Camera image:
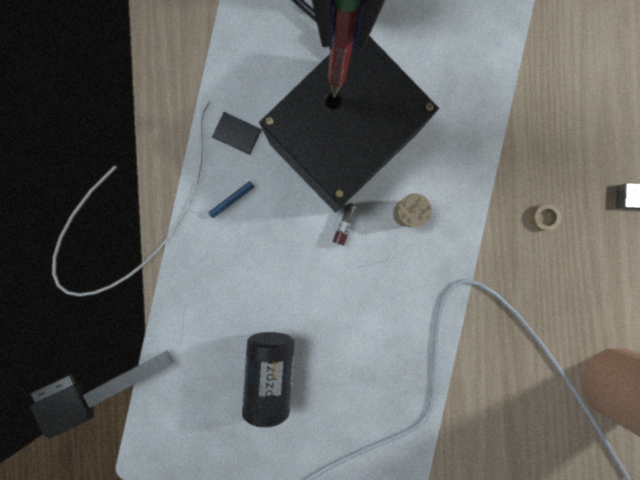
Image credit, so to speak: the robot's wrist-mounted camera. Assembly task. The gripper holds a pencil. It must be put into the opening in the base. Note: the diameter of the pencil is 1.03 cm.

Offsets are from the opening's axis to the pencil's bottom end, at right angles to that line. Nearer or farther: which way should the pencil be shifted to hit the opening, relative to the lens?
Farther

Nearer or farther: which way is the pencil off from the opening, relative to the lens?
Nearer

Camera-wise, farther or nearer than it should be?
Nearer

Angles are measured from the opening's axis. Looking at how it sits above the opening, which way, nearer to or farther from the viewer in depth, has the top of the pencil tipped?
Toward the viewer
